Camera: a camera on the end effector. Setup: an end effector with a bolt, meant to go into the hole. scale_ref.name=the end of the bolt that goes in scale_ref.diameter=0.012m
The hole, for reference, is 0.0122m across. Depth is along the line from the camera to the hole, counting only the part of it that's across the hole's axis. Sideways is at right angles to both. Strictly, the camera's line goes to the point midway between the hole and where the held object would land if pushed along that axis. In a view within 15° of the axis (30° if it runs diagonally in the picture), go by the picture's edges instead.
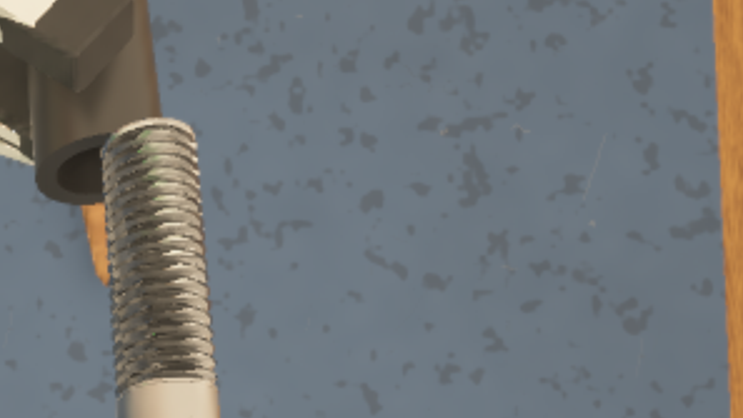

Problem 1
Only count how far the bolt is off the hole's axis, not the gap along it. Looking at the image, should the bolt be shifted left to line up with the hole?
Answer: Yes

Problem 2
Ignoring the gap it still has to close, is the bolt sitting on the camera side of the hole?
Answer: Yes

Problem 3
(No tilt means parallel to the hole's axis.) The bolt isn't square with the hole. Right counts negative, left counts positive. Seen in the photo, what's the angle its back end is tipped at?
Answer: 2°

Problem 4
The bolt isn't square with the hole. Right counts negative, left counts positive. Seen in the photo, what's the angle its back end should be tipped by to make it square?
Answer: -2°

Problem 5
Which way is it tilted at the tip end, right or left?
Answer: right
